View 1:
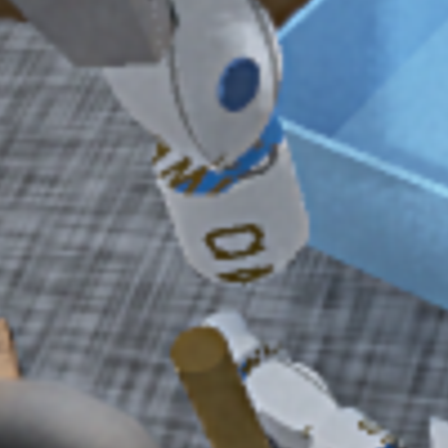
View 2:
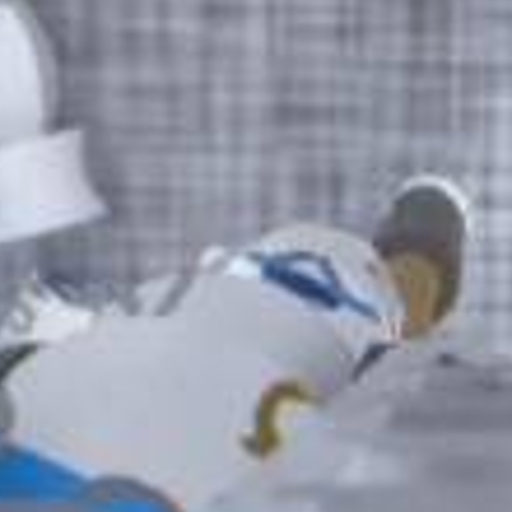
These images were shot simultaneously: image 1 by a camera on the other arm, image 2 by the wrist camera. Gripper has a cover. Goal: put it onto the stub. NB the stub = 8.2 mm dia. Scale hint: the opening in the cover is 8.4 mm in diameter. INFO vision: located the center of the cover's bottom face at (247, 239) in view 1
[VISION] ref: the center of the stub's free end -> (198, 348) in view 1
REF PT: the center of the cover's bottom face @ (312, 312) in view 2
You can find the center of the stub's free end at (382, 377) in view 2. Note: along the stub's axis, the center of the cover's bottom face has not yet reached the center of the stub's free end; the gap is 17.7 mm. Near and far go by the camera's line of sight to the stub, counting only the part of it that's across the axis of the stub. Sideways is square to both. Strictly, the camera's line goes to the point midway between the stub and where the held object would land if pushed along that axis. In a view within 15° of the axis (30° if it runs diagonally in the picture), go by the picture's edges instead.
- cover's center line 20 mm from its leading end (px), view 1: (210, 123)
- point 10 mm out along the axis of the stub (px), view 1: (178, 302)
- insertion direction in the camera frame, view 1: [0.11, 0.69, 0.71]
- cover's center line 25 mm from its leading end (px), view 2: (265, 369)
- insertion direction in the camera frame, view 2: [-0.06, -0.15, 0.99]
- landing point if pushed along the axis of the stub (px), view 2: (330, 282)
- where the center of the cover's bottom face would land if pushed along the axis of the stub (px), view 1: (277, 324)
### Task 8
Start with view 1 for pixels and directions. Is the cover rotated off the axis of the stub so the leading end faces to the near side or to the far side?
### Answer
near side
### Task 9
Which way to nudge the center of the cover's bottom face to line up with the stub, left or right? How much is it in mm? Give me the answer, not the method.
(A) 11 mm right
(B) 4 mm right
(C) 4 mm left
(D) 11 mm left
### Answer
D
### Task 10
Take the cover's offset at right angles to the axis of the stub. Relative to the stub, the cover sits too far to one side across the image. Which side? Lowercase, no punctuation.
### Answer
right
